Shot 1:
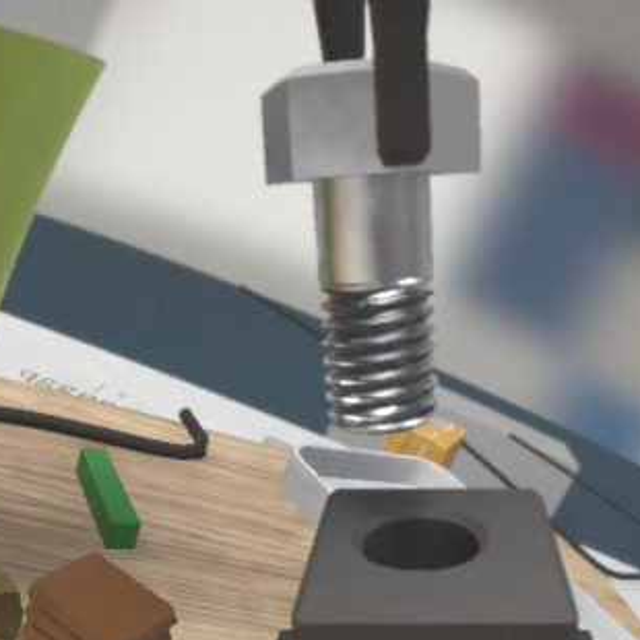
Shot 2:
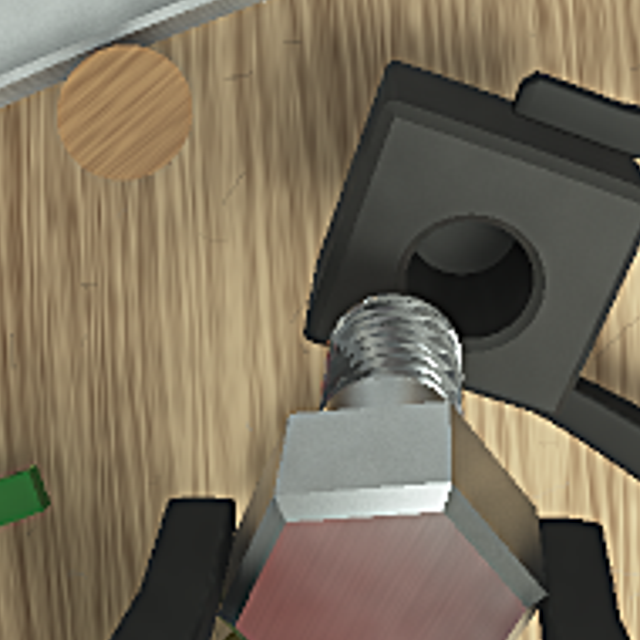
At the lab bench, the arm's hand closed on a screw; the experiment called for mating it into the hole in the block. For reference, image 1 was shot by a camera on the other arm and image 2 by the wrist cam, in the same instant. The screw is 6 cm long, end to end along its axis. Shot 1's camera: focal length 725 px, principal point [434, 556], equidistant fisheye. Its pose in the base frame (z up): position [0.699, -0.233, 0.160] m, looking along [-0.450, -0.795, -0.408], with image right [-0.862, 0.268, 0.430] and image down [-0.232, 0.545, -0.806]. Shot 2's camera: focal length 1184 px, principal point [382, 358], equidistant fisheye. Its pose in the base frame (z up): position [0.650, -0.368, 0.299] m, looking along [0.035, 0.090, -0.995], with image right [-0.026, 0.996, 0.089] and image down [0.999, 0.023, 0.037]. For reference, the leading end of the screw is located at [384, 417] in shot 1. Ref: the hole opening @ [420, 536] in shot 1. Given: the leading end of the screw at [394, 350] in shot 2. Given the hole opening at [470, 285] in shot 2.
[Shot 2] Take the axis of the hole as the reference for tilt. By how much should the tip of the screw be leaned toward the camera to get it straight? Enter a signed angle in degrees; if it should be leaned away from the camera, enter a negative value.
-1.5°
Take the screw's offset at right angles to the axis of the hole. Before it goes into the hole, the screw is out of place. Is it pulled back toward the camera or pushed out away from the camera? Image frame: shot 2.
Pushed out
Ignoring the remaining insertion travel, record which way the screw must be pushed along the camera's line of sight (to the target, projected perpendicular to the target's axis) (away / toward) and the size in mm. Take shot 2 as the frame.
Toward, 2 mm
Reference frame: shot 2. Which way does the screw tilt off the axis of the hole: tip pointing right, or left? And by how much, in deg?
Right, 1.0 deg
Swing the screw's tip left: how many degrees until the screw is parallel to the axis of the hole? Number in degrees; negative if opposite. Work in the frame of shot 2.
+1.0
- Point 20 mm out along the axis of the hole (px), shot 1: [419, 428]
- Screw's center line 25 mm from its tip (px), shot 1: [376, 278]
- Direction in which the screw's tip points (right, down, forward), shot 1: [0.03, 0.88, 0.48]
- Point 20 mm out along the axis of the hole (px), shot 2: [476, 339]
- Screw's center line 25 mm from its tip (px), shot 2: [389, 440]
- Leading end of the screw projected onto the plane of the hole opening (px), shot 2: [395, 299]
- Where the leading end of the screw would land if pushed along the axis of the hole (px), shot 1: [386, 510]
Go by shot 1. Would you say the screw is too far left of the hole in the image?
Yes
